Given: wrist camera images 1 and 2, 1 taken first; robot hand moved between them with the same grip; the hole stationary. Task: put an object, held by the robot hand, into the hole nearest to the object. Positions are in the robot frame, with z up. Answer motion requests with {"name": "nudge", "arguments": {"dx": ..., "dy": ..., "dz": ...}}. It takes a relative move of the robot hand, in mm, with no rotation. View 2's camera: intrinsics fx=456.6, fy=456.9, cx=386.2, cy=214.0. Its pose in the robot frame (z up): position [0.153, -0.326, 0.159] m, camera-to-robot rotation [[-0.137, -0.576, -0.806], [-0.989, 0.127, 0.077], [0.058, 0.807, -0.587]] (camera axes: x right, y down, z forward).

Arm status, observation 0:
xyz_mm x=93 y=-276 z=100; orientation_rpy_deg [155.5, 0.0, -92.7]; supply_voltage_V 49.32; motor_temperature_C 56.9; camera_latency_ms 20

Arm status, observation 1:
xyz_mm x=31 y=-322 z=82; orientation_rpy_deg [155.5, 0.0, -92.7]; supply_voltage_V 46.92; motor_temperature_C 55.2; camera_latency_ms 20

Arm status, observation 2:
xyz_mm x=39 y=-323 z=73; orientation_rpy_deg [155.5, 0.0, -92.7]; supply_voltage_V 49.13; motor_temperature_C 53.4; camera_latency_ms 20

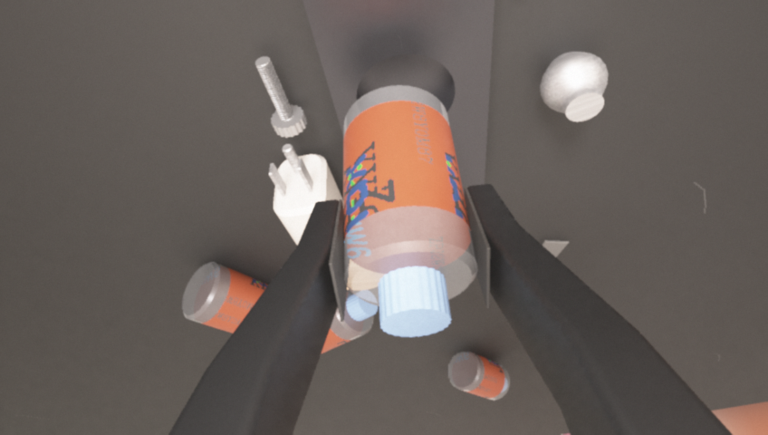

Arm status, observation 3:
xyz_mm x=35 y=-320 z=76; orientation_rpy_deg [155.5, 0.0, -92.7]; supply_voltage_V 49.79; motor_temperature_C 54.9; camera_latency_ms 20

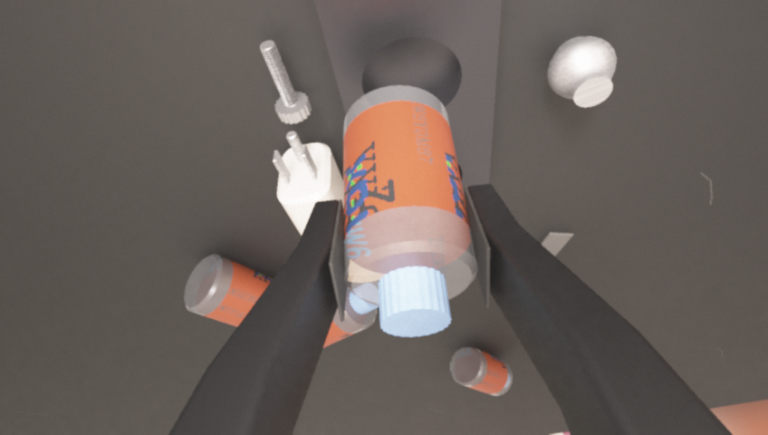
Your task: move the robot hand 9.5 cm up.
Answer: {"name": "nudge", "arguments": {"dx": 0, "dy": 0, "dz": 95}}
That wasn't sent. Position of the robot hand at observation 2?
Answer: x=39 y=-323 z=73
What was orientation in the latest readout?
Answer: [155.5, 0.0, -92.7]
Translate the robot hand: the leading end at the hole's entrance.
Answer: {"name": "nudge", "arguments": {"dx": 0, "dy": -8, "dz": -22}}
